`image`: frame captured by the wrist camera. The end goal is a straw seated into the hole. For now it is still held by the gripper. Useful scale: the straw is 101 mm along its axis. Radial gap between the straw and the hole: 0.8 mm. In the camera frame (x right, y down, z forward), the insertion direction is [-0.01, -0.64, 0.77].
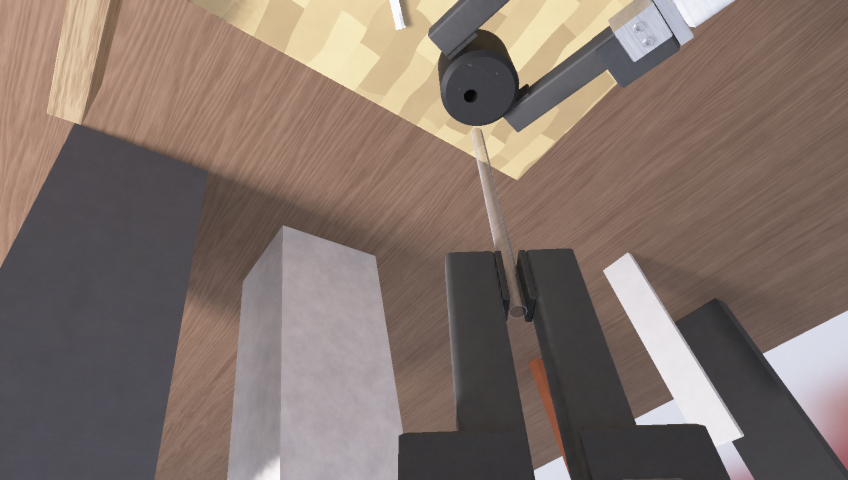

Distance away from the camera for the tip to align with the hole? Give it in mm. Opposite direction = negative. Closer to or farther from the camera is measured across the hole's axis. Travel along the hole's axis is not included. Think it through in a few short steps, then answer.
Tip at [476, 132], hole at [470, 96]
Gap along the axis ≈ 28.8 mm
Pushed straight in, it lands at [470, 103]
Its miss has a component of 6.8 px away from the camera
Scale that way ≈ 2.09 px/mm
Offset = 6.8 / 2.09 = 3.3 mm
Answer: -3.3

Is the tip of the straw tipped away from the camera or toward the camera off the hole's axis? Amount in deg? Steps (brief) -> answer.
Tip at [476, 132]
50 mm back along its center line: [491, 198]
If it were straight, that would be at [491, 204]
The difference has a component of 5.7 px toward the camera
At about 2.48 px/mm, that's 5.7 / 2.48 = 2.3 mm
Its rear end leans asin(2.3 / 50) = 3° that way, so its tip points away from the camera
Answer: Away, 3°
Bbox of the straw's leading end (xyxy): [471, 127, 482, 138]
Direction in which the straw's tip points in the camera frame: [-0.01, -0.60, 0.80]
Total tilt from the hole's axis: 3°
